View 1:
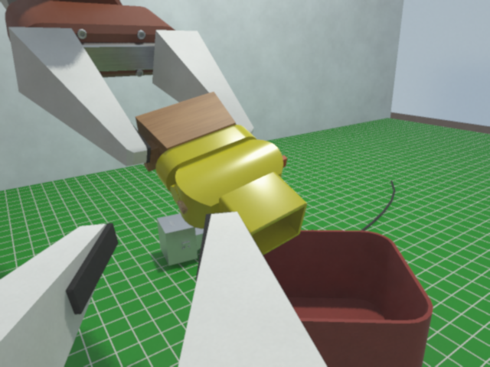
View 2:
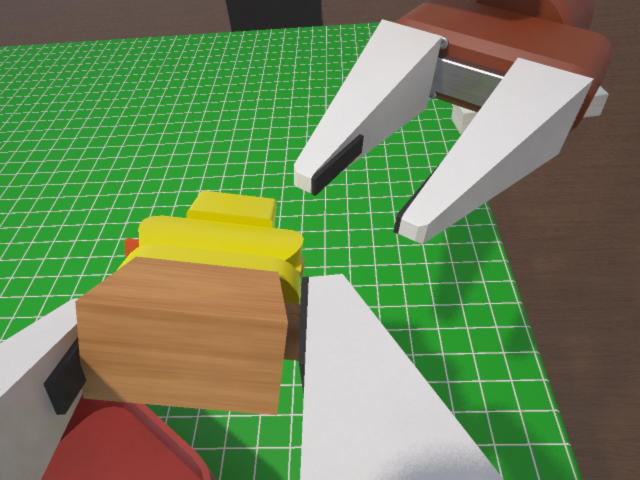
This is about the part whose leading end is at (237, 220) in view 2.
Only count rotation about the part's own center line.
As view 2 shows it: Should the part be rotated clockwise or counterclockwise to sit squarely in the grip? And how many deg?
Counterclockwise, 12.8 deg
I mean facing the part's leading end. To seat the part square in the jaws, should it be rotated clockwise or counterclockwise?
Clockwise
